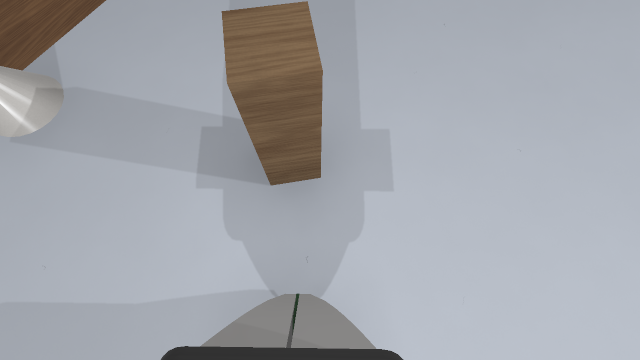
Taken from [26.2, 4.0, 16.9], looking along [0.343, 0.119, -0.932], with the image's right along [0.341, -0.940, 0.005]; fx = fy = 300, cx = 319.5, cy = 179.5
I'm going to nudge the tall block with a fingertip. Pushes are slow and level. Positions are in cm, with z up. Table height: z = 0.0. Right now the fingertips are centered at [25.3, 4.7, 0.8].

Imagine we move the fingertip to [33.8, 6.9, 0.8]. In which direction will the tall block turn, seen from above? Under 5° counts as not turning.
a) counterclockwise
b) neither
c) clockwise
a

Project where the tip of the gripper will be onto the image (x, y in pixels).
[315, 150]

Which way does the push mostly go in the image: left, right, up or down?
up
